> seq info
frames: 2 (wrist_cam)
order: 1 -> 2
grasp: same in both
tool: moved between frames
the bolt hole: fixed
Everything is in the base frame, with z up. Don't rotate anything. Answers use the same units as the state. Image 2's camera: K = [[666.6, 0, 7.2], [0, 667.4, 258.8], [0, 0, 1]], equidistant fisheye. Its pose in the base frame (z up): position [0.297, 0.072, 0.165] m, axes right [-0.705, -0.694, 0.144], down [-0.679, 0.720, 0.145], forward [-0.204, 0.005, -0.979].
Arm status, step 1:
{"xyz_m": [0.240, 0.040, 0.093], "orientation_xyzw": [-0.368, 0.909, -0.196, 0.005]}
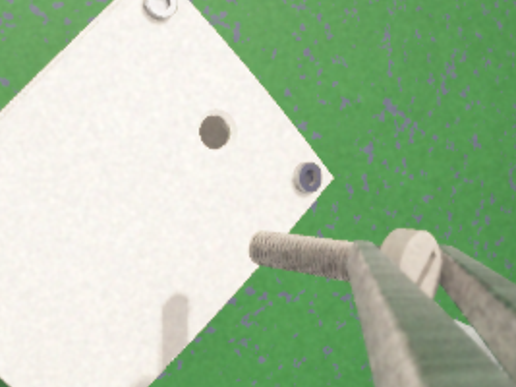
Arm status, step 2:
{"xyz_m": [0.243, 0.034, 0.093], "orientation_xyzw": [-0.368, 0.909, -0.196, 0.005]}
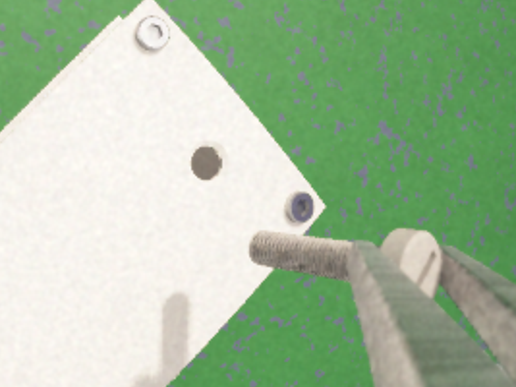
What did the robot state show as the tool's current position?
[0.243, 0.034, 0.093]

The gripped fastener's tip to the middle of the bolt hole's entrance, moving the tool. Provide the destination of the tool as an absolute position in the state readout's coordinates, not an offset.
[0.252, 0.024, 0.071]

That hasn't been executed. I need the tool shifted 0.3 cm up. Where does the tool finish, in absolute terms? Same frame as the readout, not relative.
[0.243, 0.034, 0.096]
